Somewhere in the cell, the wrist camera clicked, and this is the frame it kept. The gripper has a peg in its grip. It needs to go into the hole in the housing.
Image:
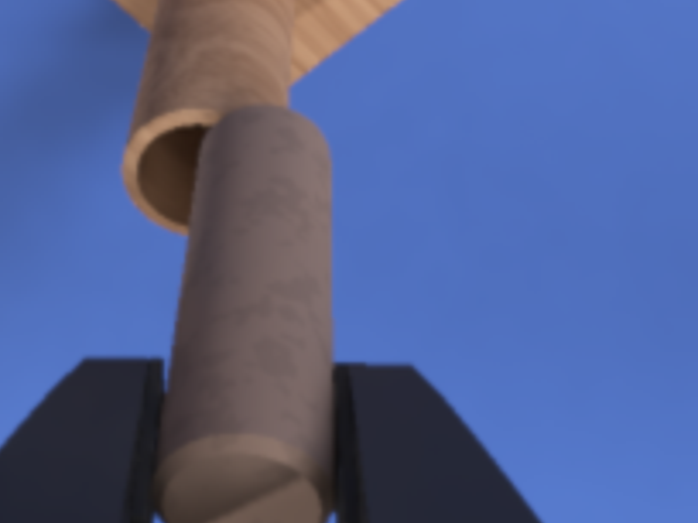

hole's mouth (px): (202, 178)
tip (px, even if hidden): (265, 157)
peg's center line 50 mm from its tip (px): (246, 435)
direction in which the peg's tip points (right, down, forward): [0.06, -0.61, 0.79]
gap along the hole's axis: 1.8 mm
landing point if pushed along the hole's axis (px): (266, 148)
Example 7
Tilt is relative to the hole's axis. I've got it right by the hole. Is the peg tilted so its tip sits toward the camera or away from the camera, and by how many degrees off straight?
Tip away from the camera, 5°
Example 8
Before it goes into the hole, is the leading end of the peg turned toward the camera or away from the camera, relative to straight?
away
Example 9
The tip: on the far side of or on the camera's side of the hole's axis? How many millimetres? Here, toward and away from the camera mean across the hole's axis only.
camera's side, 5.9 mm
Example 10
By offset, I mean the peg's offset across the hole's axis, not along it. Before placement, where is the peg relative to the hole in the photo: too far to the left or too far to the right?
It's too far to the right.
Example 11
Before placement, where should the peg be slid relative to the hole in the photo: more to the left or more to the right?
It should be slid more to the left.
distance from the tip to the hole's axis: 9.7 mm
